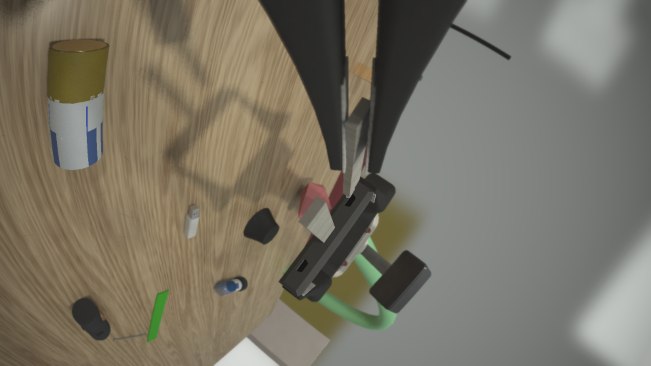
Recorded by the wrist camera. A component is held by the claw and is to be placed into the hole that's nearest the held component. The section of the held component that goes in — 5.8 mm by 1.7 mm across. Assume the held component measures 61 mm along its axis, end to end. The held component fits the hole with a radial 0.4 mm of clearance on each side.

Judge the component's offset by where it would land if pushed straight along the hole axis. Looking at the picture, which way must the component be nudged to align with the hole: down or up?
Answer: Down
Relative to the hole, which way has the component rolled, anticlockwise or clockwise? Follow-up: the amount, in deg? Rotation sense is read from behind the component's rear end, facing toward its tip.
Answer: 6° anticlockwise
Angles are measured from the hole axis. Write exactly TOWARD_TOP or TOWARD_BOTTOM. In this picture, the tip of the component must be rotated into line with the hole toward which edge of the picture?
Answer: TOWARD_TOP
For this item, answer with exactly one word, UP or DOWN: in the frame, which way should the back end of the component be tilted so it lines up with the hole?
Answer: DOWN
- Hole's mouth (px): (350, 200)
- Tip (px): (350, 192)
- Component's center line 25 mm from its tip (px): (353, 171)
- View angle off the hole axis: 14°
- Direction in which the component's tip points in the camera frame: [0.05, 0.34, 0.94]
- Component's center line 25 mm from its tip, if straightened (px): (351, 174)
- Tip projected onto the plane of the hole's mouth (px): (350, 198)
